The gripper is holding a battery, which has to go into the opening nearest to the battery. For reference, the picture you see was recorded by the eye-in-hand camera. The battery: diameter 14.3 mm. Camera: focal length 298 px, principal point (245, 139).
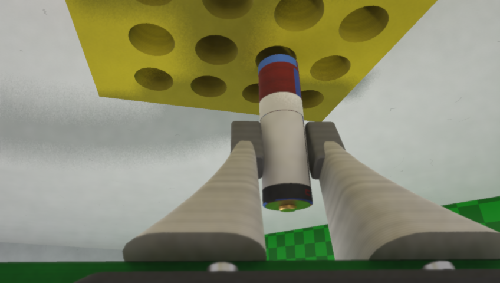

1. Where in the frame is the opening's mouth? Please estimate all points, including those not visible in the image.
(275, 60)
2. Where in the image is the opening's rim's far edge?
(276, 73)
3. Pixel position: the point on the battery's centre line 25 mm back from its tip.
(282, 128)
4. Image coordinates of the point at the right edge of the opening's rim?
(296, 58)
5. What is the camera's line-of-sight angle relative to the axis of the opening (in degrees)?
50 degrees
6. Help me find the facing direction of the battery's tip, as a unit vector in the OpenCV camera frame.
[-0.01, -0.90, 0.44]
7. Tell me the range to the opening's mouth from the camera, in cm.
11.1 cm
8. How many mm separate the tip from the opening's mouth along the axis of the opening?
2.3 mm
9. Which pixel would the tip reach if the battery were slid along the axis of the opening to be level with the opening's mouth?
(277, 62)
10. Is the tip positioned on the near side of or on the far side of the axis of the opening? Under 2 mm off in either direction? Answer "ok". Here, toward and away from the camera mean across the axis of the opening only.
ok
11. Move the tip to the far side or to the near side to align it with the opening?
near side
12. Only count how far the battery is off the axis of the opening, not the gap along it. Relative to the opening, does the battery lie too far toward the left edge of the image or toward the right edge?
It lies too far toward the right edge.
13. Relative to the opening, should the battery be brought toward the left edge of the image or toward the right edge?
It should be brought toward the left edge.
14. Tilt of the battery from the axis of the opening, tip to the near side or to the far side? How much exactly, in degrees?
0 degrees
